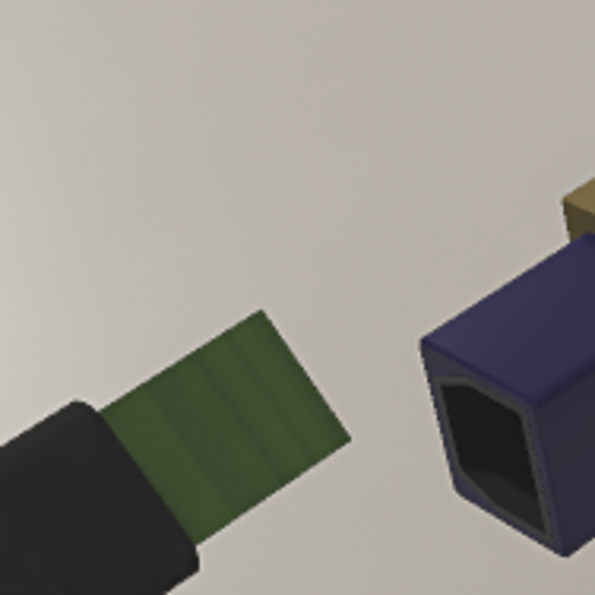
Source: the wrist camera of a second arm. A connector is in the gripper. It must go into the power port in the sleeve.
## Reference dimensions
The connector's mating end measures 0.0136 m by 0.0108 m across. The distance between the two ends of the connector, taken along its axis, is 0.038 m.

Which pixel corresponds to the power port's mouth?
[491, 451]

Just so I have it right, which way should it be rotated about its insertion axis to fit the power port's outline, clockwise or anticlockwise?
Clockwise

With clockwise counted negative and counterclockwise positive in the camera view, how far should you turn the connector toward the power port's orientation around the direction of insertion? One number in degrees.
-38°

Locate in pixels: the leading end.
[289, 384]

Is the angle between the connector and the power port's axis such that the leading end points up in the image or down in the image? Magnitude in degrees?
up, 1 degree

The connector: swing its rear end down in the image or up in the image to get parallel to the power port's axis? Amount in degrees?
up, 1 degree

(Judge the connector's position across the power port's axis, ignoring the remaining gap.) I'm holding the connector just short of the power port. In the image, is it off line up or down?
up

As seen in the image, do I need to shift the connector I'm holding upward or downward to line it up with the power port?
downward

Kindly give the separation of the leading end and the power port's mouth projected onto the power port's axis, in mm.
10.4 mm

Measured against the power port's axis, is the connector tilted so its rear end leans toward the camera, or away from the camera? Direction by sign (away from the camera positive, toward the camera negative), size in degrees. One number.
3

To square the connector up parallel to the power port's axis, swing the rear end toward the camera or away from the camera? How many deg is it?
toward, 3 degrees

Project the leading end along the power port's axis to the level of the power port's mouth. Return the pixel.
[380, 326]

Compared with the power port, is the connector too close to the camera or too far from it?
Too far

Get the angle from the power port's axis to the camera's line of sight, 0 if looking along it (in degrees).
65 degrees

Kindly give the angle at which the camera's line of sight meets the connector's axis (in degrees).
70 degrees

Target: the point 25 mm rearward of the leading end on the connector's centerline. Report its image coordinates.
[46, 543]

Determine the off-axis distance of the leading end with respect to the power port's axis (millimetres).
15.4 mm
